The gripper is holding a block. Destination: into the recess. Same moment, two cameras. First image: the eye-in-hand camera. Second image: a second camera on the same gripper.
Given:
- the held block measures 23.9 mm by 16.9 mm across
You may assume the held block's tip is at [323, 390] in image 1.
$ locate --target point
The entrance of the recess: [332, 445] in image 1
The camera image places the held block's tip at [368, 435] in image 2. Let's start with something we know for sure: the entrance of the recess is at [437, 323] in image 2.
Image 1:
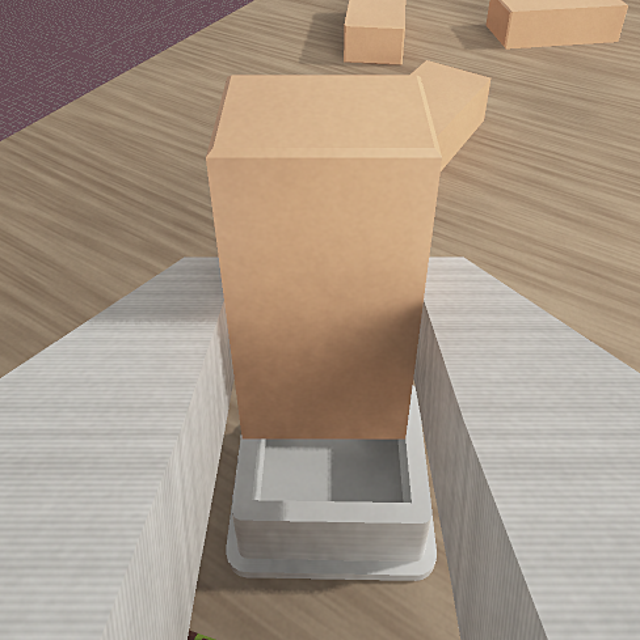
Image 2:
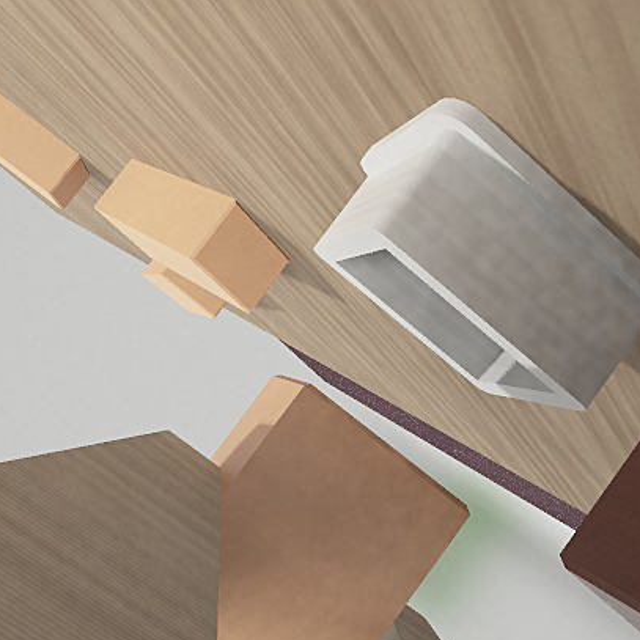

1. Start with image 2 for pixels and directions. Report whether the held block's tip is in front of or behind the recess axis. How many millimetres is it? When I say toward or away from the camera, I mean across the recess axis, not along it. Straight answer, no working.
Behind, 0.5 mm

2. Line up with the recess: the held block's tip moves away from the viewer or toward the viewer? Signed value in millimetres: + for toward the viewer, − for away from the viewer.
0.5
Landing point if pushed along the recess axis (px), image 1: [323, 445]
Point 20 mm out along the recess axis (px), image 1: [333, 373]
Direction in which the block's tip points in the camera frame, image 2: [0.60, -0.80, 0.07]

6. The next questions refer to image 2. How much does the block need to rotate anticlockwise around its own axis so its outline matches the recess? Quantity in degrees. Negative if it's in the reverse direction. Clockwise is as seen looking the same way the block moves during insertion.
-1.0
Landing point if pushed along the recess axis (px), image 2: [446, 330]
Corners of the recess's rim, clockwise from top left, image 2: [334, 261], [385, 248], [556, 393], [477, 380]
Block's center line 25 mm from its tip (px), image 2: [241, 608]
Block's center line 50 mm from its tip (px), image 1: [323, 123]
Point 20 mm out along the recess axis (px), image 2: [338, 457]
